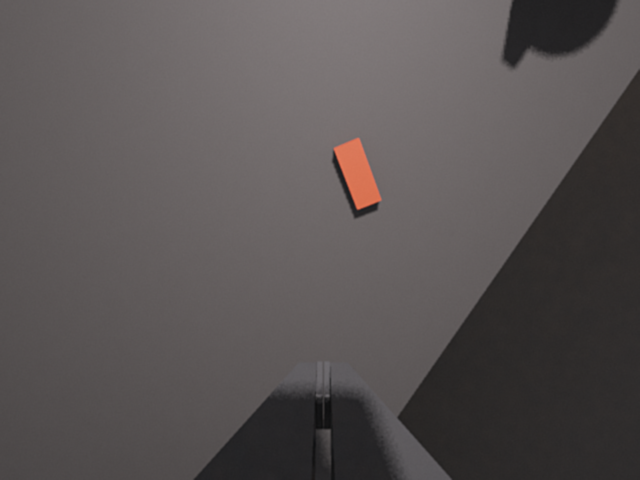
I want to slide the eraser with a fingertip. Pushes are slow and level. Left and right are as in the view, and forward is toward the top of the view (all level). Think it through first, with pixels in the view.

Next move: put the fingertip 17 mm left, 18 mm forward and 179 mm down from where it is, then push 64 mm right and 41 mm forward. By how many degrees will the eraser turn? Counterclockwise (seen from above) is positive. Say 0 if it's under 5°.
Center of mass: (357, 174)
Path: (303, 215) to (380, 167)
Looking along the push, its line passes 6 mm right of the center of mass.
Pushing on the right turns it counterclockwise.
Answer: 68
